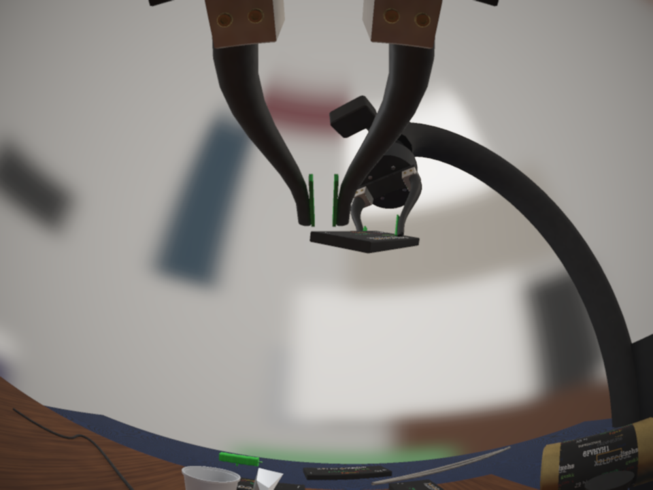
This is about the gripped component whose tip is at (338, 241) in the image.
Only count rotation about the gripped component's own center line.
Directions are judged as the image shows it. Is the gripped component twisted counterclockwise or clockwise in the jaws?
clockwise

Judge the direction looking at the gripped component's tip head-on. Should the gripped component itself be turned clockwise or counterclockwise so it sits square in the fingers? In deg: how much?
25.6° counterclockwise
